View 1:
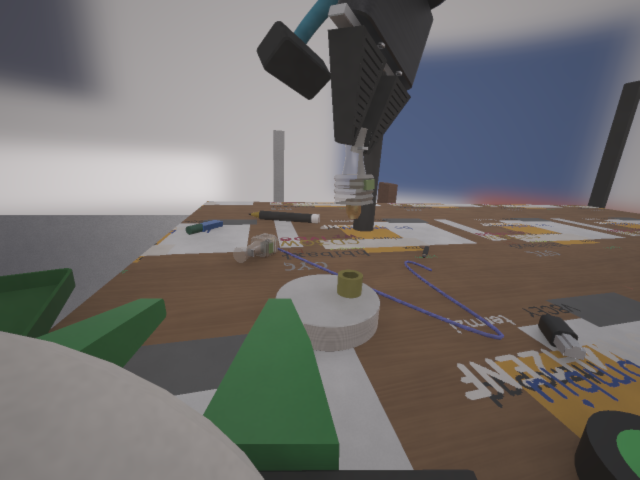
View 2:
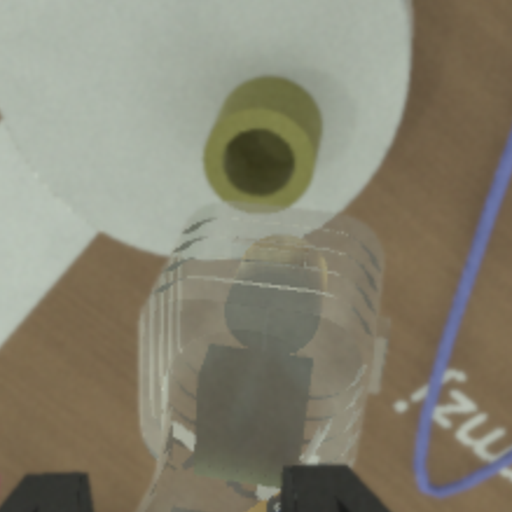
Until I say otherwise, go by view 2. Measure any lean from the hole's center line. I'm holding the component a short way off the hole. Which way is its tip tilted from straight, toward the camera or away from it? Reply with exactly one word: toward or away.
away

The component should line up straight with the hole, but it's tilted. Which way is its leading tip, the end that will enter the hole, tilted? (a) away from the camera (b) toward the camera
a

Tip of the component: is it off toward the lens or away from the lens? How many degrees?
Away from the lens, 2.9°

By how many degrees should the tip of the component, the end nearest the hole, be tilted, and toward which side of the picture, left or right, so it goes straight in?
1.7° to the left

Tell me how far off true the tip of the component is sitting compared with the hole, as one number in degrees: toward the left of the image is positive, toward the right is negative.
-1.7°

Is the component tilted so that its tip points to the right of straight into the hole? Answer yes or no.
yes

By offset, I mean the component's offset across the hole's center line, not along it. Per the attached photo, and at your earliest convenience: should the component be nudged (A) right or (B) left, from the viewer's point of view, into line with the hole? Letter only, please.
B

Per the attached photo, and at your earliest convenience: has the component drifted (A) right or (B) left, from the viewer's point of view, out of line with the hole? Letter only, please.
A

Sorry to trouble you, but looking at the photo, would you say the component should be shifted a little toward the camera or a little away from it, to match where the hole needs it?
away
